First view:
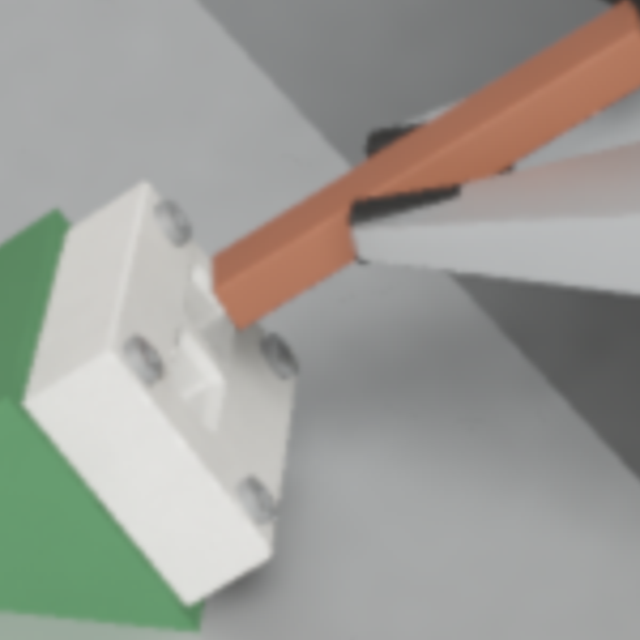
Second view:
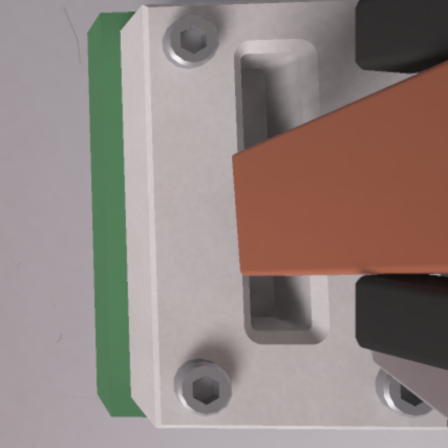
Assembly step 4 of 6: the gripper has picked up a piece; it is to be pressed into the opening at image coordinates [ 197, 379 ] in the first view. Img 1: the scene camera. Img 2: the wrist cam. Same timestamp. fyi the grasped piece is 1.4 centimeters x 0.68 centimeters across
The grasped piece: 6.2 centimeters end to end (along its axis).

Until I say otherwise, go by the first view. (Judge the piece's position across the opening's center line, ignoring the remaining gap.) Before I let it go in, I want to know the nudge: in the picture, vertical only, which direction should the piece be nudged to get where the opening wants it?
Down
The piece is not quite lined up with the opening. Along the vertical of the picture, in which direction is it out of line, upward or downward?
Upward
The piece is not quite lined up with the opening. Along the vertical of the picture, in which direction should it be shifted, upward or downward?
Downward
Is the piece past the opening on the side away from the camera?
Yes
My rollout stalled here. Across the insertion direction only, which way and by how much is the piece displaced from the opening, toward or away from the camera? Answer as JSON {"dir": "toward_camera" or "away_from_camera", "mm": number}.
{"dir": "away_from_camera", "mm": 5.6}
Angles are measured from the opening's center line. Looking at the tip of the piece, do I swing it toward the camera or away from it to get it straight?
Away
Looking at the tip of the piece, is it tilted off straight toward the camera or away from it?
Toward
